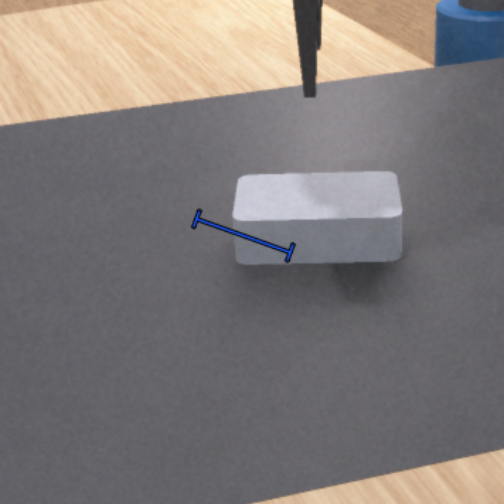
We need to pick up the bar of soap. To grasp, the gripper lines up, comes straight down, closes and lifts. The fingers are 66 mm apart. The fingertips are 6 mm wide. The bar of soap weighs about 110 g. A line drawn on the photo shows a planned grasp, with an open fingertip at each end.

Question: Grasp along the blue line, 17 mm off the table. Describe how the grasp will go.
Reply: It slips out as the fingers close.
